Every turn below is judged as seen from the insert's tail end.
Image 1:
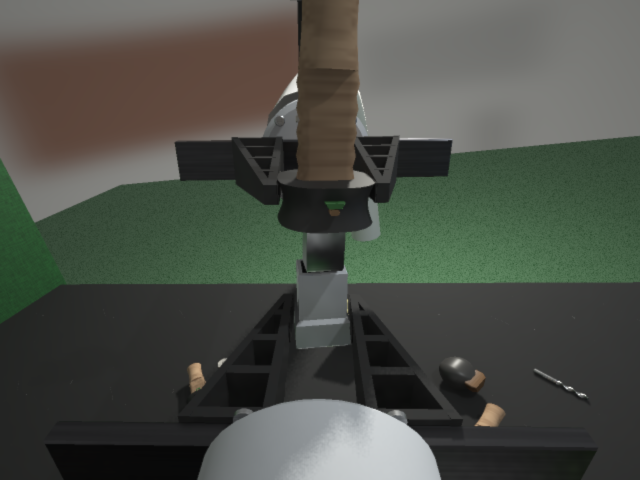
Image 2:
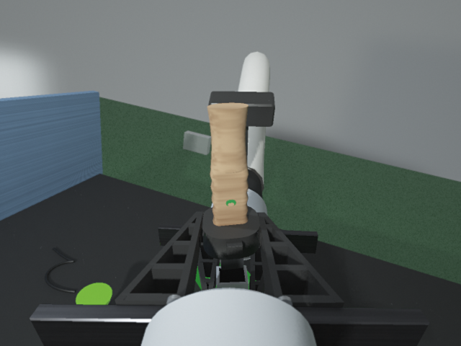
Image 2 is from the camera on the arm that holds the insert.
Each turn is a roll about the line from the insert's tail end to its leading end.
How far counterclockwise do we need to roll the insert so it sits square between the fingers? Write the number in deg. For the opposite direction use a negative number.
-7
